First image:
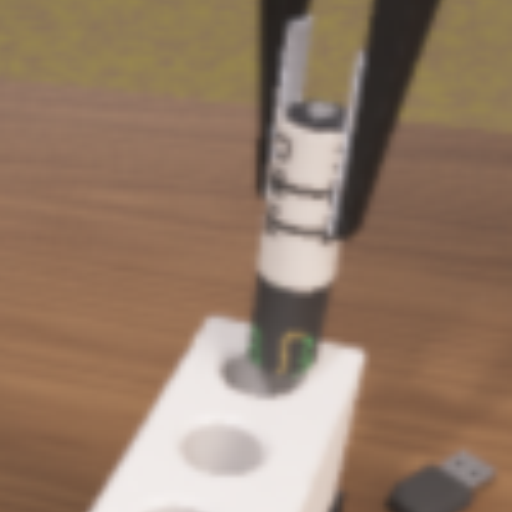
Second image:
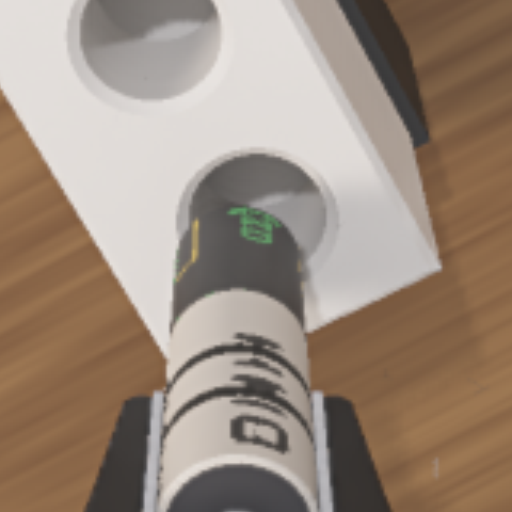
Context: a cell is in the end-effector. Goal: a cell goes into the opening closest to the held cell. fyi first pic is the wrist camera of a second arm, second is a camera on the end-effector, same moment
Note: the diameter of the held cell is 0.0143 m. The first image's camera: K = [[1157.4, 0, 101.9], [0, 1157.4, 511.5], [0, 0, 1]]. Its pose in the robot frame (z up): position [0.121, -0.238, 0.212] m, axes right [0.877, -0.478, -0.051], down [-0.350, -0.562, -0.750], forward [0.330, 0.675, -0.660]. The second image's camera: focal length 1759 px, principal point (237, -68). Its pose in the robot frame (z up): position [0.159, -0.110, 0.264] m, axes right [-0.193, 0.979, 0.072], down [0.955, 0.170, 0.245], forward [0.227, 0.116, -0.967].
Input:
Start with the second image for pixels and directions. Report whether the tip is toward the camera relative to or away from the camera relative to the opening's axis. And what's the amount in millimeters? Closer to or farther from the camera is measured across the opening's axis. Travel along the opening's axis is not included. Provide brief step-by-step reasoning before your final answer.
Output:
The second image: tip at (237, 261), opening at (257, 222)
The first image: tip at (282, 355), opening at (261, 370)
Let g be the gap along the axis, d the offset away from the second image's camera, and s the offset to the right in the second image
s ≈ -2.3 mm
In the second image it looks 4.3 mm out along the axis: 0.44 g + 0.9 d + 0.01 s = 4.3
In the first image it looks 3.5 mm out along the axis: 0.81 g + 0.45 d + 0.36 s = 3.5
Solving: g = 3.7 mm, d = 3.0 mm
Answer: away, 3.0 mm

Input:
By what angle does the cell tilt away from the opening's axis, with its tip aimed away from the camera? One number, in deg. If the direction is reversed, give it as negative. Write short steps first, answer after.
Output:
If it were straight, the cell would be seen about 27° from end-on
It's seen about 27° from end-on
Its rear end leans 27 - 27 = 0°
Answer: 0

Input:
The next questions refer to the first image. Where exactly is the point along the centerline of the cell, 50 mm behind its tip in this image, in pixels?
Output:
(320, 116)

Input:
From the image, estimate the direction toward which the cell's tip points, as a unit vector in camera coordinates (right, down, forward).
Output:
[-0.03, 0.73, 0.68]

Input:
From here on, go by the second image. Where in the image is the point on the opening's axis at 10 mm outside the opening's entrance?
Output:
(258, 263)

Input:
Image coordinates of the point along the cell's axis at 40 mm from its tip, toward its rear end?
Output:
(237, 463)

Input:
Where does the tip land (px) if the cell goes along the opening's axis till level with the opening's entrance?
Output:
(237, 247)

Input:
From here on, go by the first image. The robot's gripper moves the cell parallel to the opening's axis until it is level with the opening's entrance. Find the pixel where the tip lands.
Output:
(279, 370)
